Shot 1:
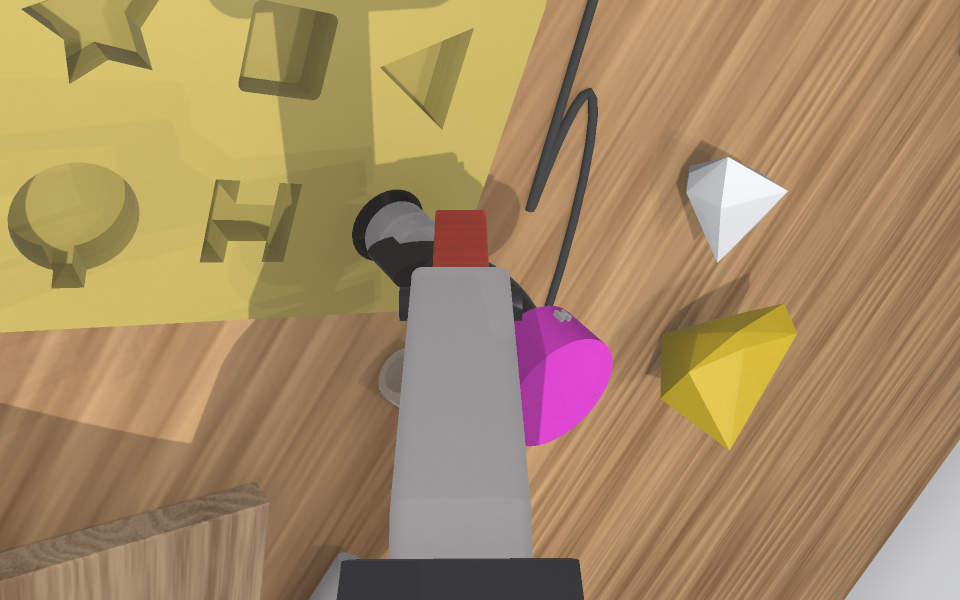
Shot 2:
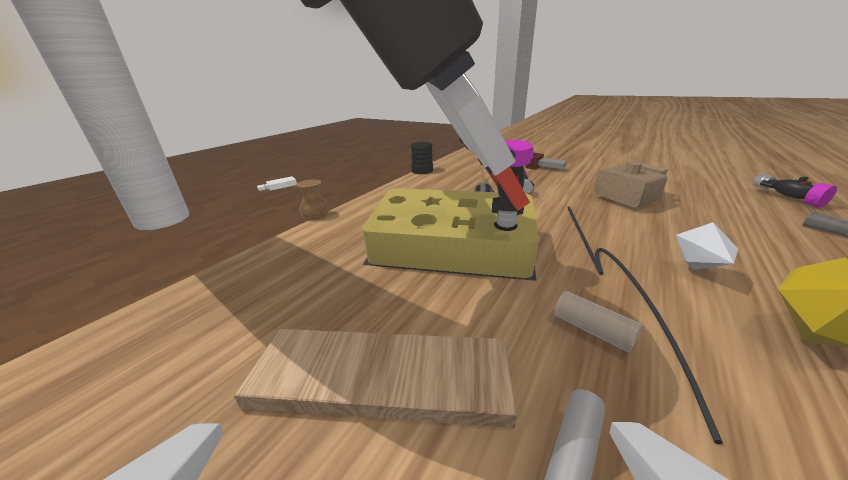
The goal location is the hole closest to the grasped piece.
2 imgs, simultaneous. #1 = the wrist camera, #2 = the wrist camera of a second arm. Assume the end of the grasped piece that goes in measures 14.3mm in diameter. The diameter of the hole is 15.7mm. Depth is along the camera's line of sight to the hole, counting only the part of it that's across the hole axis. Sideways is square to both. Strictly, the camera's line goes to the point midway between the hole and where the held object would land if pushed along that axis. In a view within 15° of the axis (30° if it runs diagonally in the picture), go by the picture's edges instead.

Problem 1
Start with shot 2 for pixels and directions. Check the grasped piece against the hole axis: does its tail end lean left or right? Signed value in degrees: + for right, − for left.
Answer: 0
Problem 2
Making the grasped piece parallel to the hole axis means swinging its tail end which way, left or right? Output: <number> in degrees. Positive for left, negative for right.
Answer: 0
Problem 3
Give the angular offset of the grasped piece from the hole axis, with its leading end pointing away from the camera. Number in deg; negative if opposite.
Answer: 1
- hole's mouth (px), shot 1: [388, 226]
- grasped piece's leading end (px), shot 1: [393, 230]
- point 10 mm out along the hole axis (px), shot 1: [412, 248]
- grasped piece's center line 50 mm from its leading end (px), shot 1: [535, 368]
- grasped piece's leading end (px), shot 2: [506, 222]
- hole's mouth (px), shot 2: [505, 225]
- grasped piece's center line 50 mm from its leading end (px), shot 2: [513, 156]
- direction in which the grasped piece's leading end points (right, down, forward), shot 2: [0.05, 0.83, 0.55]
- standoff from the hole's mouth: 2 mm
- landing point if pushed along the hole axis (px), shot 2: [506, 224]
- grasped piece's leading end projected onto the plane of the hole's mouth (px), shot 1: [389, 225]
